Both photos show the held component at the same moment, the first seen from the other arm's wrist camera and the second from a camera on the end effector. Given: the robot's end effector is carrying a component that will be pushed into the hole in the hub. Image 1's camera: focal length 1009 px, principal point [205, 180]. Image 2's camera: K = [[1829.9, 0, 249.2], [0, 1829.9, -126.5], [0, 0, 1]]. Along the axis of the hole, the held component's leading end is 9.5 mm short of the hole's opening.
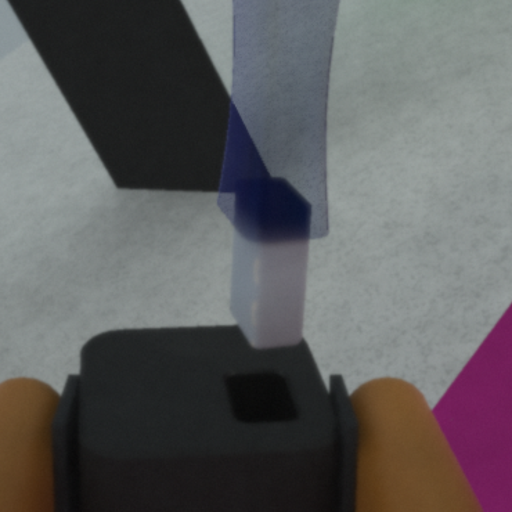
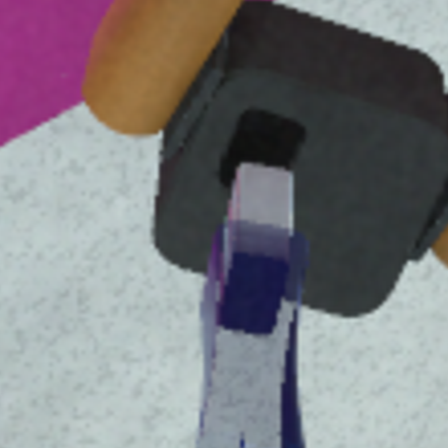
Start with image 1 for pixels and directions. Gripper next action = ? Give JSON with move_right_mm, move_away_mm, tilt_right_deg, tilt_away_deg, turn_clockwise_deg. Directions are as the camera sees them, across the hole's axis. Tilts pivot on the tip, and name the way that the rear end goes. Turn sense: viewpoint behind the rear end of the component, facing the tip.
{"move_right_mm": -0.1, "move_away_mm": 0.1, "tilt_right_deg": -1, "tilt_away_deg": 1, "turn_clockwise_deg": 9}

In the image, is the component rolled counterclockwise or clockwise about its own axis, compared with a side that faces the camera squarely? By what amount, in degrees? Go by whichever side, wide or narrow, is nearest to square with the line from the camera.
counterclockwise, 20°
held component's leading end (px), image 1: [264, 326]
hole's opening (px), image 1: [261, 394]
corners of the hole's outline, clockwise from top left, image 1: [224, 371], [283, 369], [300, 418], [237, 422]
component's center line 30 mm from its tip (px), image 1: [278, 86]
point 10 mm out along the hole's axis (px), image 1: [263, 322]
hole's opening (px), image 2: [259, 156]
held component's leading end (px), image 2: [257, 201]
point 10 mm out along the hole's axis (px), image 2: [258, 205]
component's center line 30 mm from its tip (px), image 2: [249, 372]
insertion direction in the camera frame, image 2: [0.02, -0.42, 0.91]
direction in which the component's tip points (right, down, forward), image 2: [0.03, -0.41, 0.91]
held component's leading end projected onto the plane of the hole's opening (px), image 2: [259, 155]
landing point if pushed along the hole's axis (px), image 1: [262, 395]
